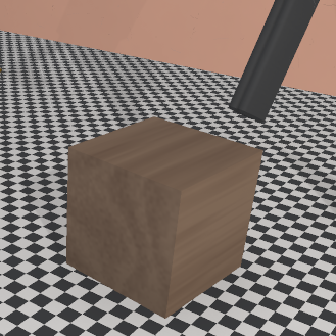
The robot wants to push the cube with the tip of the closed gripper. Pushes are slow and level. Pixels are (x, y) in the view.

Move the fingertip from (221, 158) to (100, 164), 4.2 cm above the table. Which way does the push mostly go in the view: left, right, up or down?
left

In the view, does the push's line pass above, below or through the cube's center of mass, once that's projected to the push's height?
Above it

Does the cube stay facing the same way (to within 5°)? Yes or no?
No
